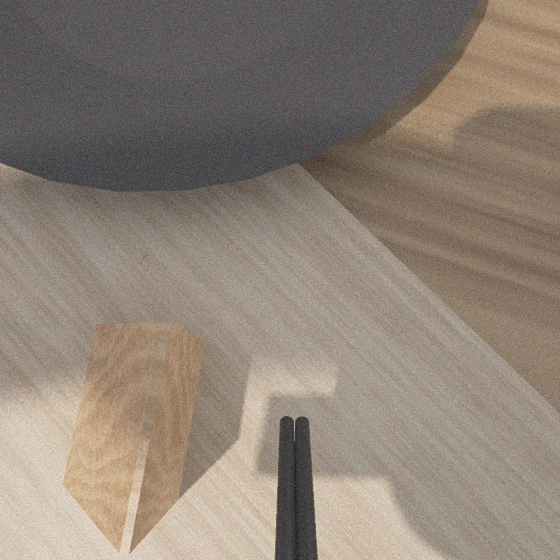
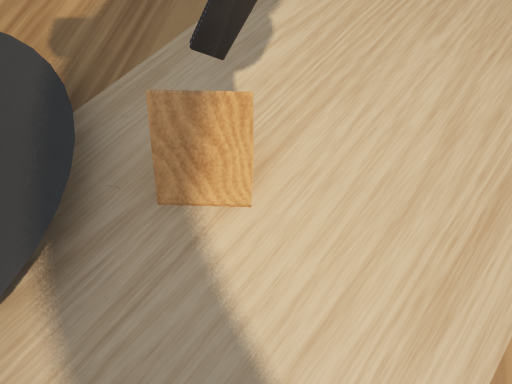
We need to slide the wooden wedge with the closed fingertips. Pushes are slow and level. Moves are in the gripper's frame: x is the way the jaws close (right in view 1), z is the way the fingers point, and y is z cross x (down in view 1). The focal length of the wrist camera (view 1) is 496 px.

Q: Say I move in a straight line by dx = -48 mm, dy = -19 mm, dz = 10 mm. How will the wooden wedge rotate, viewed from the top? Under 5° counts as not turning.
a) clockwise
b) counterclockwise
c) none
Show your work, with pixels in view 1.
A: The push goes from (293, 450) to (93, 350).
In view 1, it goes mostly left.
The center of mass is at (137, 415). Projected to the push's height, it's at (104, 423).
The push's line passes above the center of mass.
Pushing left, above the center of mass, turns it counterclockwise.
Answer: b

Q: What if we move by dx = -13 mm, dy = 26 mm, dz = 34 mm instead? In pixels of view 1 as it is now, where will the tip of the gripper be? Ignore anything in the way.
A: (250, 453)

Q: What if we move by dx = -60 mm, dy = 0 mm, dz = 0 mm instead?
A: (34, 445)

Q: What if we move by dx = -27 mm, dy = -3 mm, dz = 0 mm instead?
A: (175, 437)
